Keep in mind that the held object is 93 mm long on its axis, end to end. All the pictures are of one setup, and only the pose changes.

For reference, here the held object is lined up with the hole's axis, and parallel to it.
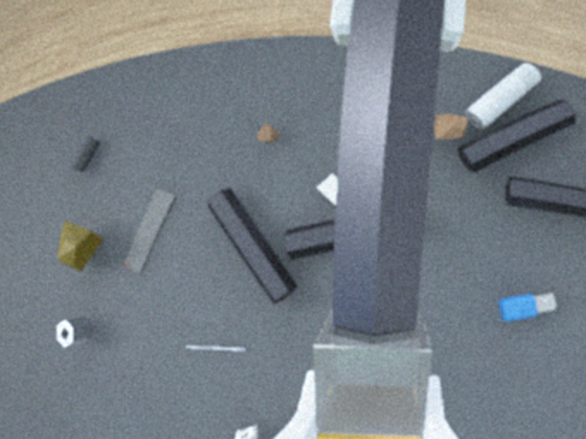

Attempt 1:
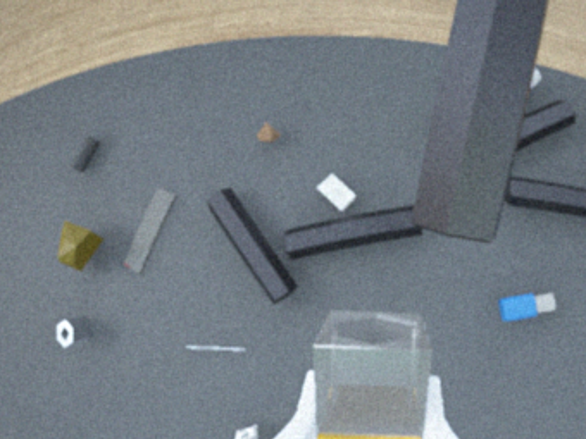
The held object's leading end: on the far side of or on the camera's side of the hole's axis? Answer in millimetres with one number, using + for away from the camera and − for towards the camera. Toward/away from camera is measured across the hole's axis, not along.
+6.4
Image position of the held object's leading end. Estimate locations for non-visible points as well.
(454, 231)

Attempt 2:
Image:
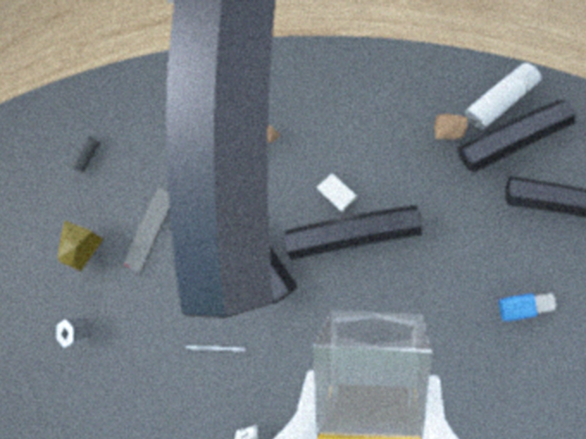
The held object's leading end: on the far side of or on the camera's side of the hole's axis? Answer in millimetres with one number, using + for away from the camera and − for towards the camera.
-6.9
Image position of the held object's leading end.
(228, 302)

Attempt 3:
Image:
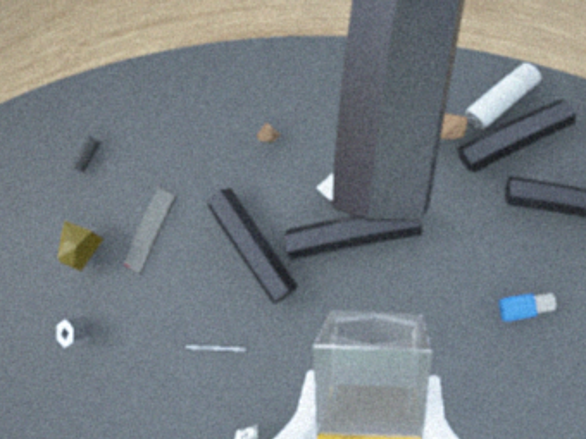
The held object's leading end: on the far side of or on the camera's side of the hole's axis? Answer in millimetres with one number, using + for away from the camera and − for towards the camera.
-4.4
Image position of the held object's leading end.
(381, 208)

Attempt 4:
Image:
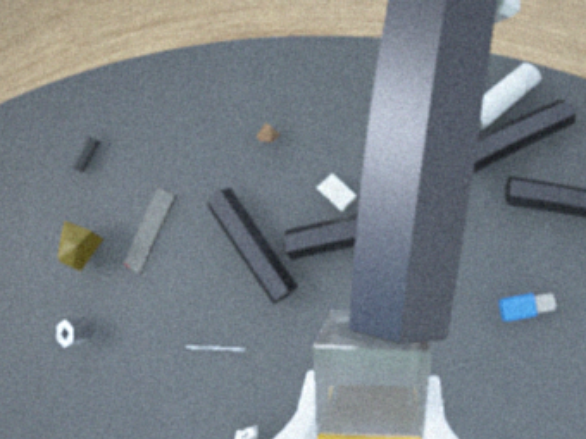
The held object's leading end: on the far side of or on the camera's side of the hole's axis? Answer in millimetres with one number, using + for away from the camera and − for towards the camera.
-15.6
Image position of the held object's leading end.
(397, 327)

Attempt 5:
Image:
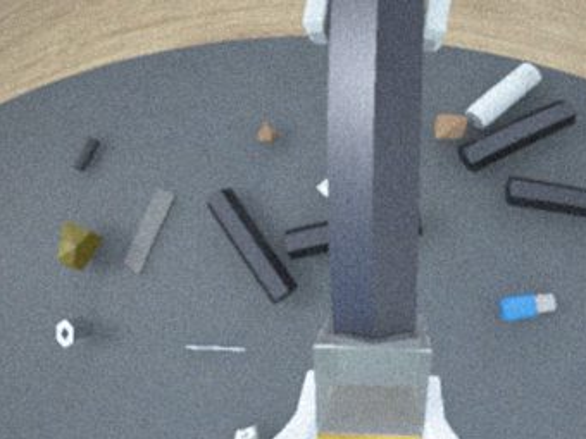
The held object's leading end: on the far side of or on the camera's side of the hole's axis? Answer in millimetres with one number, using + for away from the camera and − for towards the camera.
-0.1
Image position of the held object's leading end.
(374, 324)

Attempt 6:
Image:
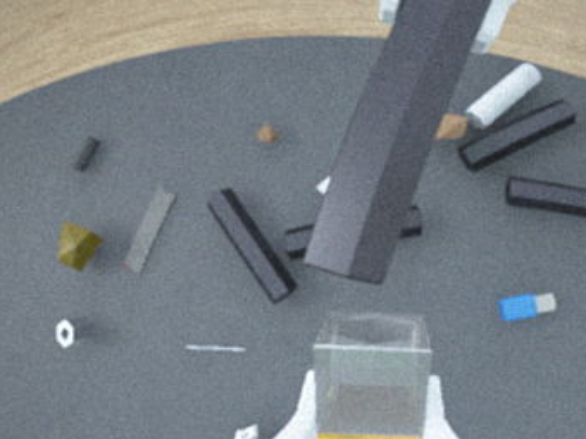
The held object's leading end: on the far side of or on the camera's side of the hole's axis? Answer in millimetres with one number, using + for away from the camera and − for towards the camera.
+3.8
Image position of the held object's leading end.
(341, 272)

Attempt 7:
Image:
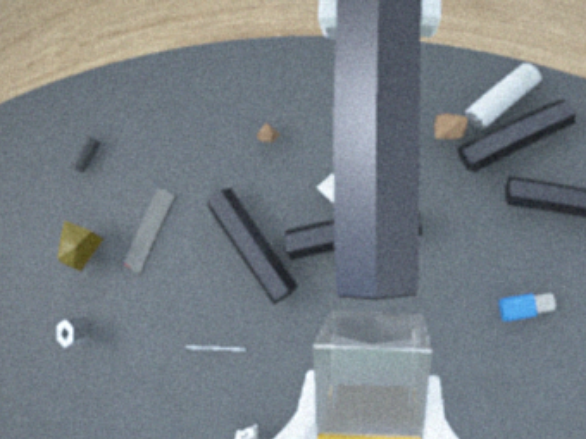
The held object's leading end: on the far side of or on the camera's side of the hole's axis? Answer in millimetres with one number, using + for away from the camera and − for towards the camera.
+4.7
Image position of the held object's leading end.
(377, 292)
